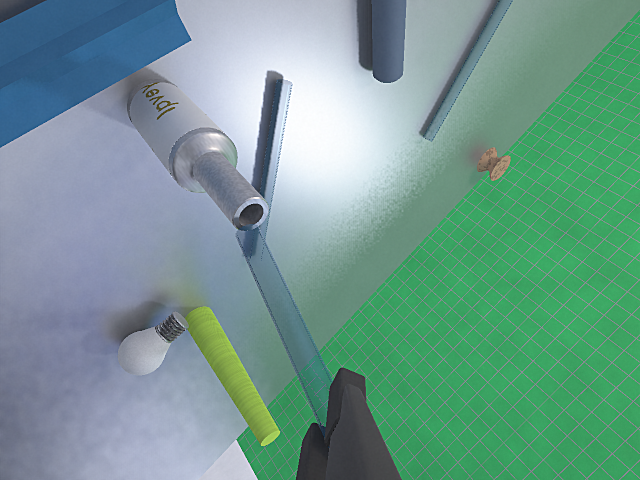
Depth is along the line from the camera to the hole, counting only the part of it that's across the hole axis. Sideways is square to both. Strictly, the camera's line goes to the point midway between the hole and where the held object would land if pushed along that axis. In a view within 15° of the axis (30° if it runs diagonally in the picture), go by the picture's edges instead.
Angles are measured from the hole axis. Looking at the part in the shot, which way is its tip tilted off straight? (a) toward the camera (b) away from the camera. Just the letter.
a
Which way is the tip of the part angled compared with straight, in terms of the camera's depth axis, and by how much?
Toward the camera, 7°
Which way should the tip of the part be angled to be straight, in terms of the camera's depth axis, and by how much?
Away from the camera, 7°
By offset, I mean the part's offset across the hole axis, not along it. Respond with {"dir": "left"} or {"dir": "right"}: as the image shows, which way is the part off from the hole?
{"dir": "left"}
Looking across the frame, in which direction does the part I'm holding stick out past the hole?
To the left.
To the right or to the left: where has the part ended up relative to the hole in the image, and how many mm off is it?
To the left, 4.6 mm
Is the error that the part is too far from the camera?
Yes
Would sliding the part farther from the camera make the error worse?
Yes
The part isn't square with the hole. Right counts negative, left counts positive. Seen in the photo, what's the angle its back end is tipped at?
12°
